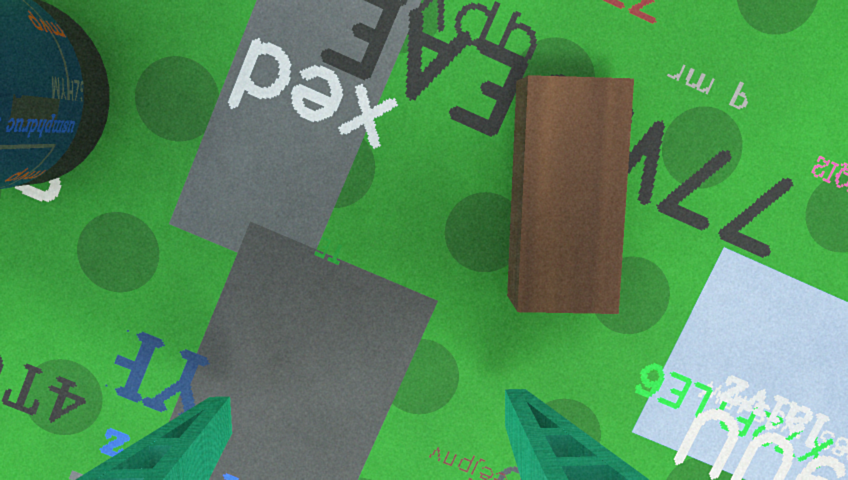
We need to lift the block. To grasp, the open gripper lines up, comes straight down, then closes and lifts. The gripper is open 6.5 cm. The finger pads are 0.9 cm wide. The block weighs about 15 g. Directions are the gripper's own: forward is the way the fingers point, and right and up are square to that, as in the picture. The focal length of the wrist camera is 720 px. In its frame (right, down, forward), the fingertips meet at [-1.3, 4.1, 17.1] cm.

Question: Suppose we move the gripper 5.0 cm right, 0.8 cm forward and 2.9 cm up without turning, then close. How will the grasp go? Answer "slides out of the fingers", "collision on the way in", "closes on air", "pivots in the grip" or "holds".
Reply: holds
